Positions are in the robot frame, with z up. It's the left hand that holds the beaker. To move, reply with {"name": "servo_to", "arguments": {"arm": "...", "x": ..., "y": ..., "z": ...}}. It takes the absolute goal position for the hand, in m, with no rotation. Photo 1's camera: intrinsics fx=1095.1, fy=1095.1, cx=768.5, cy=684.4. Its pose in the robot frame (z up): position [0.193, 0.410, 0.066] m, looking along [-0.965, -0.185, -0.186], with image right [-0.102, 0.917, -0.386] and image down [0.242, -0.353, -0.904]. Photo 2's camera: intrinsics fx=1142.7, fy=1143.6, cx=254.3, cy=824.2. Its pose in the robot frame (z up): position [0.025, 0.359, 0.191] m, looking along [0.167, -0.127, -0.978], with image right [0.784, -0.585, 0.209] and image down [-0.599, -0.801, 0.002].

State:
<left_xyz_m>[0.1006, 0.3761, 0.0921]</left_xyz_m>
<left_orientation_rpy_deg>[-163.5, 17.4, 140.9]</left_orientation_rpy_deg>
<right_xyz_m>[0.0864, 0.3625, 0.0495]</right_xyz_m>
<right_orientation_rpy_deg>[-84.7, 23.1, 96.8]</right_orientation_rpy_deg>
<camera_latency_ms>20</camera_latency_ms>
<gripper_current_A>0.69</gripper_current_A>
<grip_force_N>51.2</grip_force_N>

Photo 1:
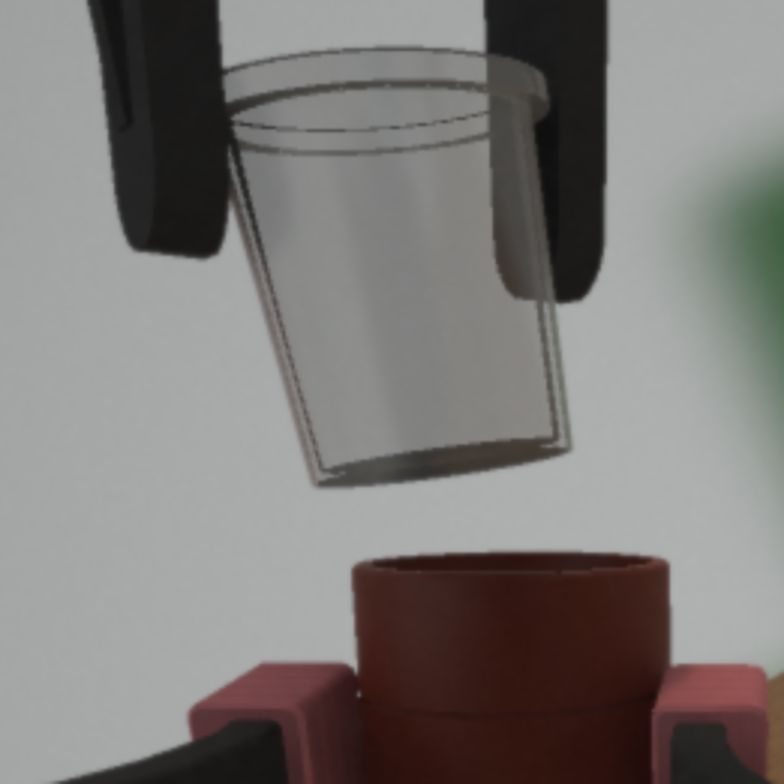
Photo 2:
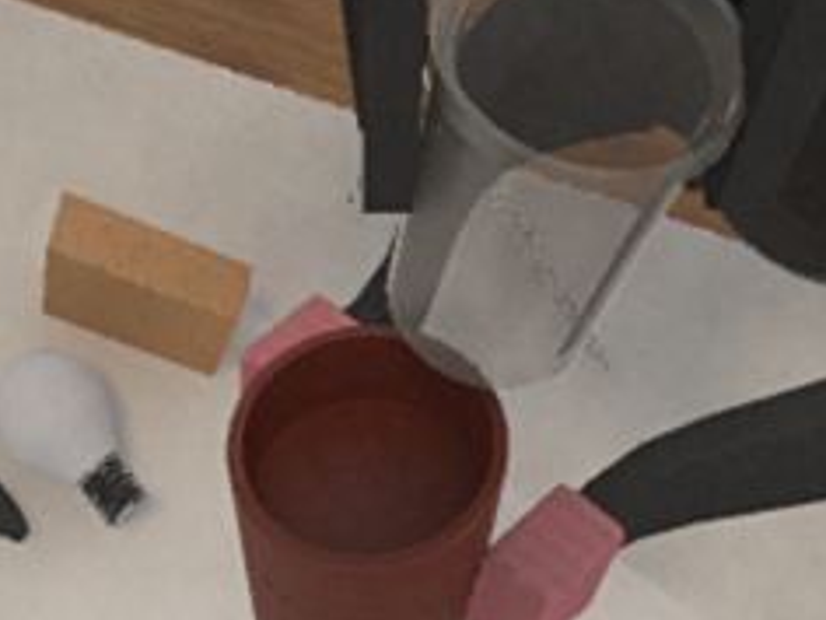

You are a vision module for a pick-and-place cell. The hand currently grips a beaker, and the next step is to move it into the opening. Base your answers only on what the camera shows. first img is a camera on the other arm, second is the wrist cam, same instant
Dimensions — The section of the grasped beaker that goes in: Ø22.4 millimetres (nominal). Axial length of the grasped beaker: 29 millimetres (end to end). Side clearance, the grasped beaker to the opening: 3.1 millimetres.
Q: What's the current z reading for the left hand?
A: 0.0921 m

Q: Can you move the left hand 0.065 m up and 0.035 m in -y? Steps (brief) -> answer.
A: Now at [0.1006, 0.3761, 0.0921]
Move by [0.0000, -0.0350, 0.0650]
x: 0.1006 + 0.0000 = 0.1006
y: 0.3761 - 0.0350 = 0.3411
z: 0.0921 + 0.0650 = 0.1571
Answer: {"name": "servo_to", "arguments": {"arm": "left", "x": 0.1006, "y": 0.3411, "z": 0.1571}}
